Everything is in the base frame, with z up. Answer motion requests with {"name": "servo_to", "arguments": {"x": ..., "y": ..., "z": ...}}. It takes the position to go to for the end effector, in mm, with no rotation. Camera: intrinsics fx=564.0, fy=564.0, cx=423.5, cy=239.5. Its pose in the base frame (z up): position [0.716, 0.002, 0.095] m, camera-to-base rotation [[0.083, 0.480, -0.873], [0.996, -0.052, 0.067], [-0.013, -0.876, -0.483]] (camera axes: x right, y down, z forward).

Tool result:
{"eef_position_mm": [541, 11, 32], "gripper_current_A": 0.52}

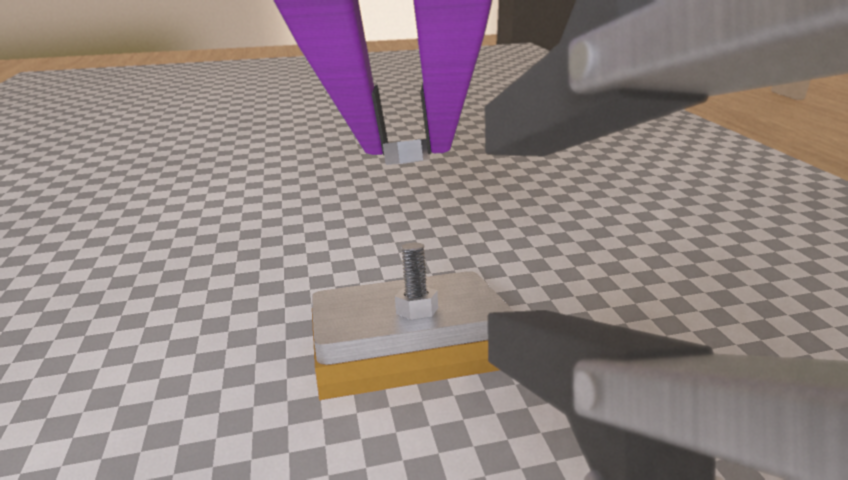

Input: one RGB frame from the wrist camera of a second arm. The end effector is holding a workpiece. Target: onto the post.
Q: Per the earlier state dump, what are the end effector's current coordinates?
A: [541, 11, 32]
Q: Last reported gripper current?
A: 0.52 A
